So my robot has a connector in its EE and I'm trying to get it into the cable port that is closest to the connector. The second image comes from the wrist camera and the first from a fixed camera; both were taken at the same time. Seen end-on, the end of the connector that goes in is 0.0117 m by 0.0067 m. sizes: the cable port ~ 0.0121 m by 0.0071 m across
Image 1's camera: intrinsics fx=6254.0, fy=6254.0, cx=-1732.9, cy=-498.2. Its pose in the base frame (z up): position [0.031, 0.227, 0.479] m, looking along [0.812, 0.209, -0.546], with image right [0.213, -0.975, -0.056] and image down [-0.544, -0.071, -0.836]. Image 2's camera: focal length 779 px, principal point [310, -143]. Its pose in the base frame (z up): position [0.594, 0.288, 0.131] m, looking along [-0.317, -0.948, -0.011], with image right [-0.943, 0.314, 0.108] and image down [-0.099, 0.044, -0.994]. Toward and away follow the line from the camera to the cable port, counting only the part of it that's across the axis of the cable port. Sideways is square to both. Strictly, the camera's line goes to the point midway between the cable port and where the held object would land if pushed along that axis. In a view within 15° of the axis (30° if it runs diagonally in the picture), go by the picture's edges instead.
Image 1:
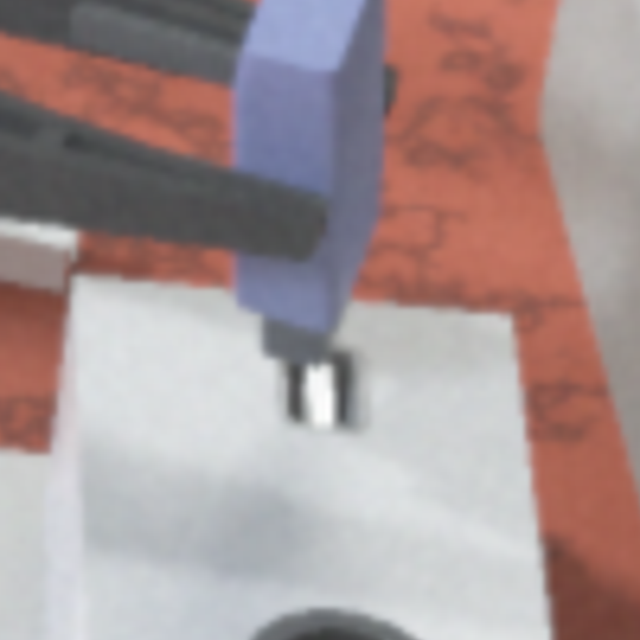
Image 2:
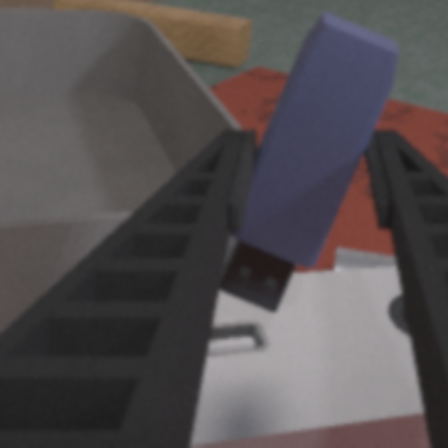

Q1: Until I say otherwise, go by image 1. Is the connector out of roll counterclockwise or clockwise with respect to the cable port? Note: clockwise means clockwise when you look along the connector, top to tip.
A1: Clockwise
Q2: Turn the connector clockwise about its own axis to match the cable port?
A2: No
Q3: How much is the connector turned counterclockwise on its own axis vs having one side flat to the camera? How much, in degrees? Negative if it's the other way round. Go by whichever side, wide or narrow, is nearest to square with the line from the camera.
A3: -16
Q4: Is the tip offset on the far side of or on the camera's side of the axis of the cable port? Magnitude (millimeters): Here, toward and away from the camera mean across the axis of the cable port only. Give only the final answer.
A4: Camera's side, 2.2 mm
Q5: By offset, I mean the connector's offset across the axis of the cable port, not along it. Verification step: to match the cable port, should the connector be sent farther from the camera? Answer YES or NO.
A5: YES
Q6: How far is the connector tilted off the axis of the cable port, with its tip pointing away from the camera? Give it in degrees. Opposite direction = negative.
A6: 16
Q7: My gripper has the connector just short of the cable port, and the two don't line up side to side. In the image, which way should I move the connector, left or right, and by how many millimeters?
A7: Right, 2.5 mm
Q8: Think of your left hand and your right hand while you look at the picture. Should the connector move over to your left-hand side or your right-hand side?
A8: It should move over to the right-hand side.
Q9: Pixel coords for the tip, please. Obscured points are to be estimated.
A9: [307, 319]
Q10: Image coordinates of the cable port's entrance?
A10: [322, 386]
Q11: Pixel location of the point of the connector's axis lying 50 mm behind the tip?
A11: [310, 24]
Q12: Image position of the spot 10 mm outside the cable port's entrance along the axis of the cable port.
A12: [334, 312]
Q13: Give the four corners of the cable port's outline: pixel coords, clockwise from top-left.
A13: [283, 345], [354, 351], [361, 428], [289, 421]
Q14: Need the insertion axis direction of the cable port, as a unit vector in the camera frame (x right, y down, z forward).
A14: [0.06, 0.84, 0.55]
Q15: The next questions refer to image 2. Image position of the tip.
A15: [248, 292]
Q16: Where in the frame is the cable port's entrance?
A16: [229, 338]
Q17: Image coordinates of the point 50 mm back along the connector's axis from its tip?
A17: [353, 47]
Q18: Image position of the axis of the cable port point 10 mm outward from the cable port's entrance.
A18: [235, 285]
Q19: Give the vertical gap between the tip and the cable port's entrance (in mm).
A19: 10.2 mm
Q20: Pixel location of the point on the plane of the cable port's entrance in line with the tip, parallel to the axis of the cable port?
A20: [242, 346]
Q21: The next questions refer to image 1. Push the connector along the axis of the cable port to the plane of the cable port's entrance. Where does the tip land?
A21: [295, 395]
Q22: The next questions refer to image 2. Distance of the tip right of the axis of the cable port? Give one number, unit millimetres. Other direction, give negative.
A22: 2.6
